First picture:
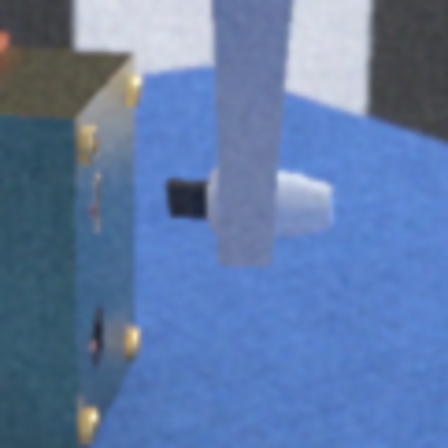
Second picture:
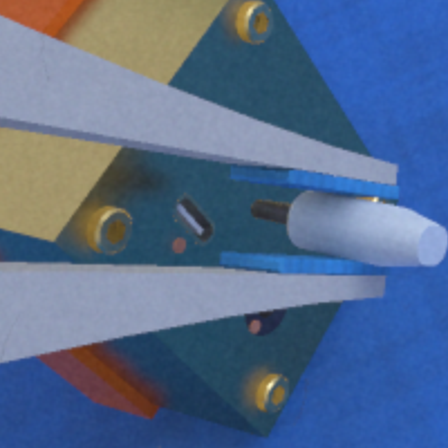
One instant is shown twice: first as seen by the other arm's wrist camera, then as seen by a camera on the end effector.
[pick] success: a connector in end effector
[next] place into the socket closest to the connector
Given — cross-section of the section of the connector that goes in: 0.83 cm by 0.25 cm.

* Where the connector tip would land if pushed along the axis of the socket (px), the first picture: (102, 193)
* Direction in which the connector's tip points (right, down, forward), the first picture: [-0.98, -0.07, 0.18]
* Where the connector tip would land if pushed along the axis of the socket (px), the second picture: (207, 196)
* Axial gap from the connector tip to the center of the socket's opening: 10.6 mm
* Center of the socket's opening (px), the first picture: (97, 203)
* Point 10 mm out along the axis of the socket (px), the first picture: (159, 207)
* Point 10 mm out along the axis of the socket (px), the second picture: (253, 233)
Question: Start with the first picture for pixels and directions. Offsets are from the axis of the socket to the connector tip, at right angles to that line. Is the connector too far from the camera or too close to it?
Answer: Too far from the camera, by 3.5 mm.
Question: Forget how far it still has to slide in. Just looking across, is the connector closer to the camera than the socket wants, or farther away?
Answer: farther away
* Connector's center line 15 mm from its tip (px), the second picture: (362, 230)
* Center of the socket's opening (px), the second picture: (194, 220)
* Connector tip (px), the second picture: (269, 209)
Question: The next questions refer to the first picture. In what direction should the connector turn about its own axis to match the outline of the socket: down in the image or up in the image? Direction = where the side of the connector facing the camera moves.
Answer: Up
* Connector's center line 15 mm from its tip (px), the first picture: (261, 203)
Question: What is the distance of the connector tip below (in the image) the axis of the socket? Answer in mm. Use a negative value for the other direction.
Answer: -1.6
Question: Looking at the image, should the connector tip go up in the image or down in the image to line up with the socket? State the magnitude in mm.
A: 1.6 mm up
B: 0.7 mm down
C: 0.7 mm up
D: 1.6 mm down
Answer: D
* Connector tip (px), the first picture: (167, 197)
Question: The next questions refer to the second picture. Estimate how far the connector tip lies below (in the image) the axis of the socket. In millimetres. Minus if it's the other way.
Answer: -3.6
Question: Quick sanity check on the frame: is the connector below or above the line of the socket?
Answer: Above
